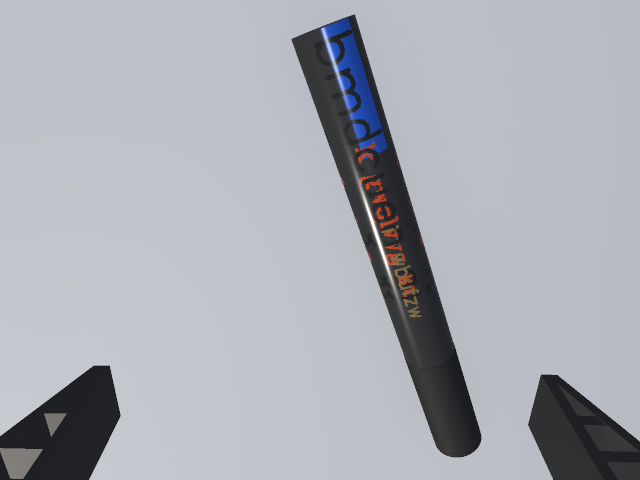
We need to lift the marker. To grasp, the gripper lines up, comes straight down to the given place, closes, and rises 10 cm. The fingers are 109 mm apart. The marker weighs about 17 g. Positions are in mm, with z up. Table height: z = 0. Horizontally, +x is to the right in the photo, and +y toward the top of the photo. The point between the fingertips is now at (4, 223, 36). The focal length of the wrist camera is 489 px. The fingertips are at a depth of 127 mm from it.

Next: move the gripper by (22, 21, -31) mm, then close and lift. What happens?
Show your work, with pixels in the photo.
Open fingertips: (217, 265) and (585, 271)
Their height above the table: 6 mm
Way in: clear.
The fingers overlap it by 10 mm from their tips.
Width at the pads: 22 mm
Once gripped, the pads press on it head-on.
Weight: about 17 g
Center of mass: (403, 273), 0 mm horizontally from the middle of where it's gripped
The pads can hold that.
Answer: It's held firmly, and lifts cleanly.
